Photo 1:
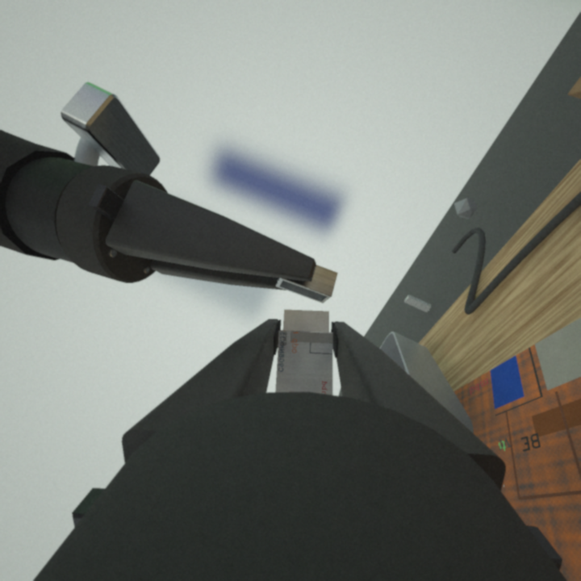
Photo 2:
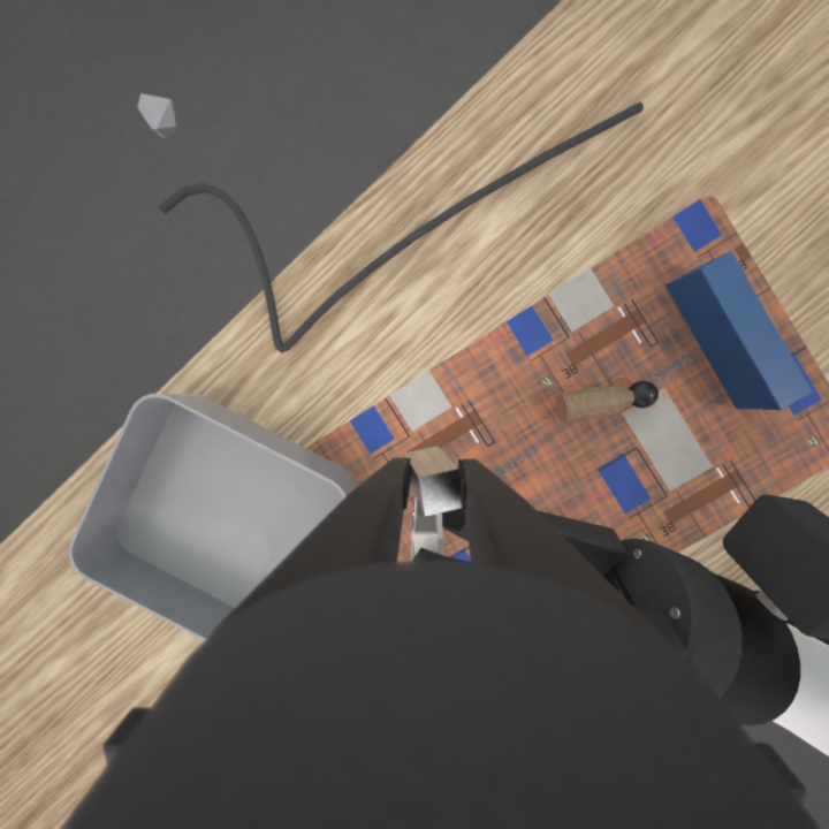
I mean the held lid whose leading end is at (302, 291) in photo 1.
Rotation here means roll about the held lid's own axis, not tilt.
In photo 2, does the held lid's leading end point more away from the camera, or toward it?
Away

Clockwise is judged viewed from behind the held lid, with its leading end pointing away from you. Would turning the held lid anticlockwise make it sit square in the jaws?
No

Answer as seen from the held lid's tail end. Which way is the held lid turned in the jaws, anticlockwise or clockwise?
Anticlockwise
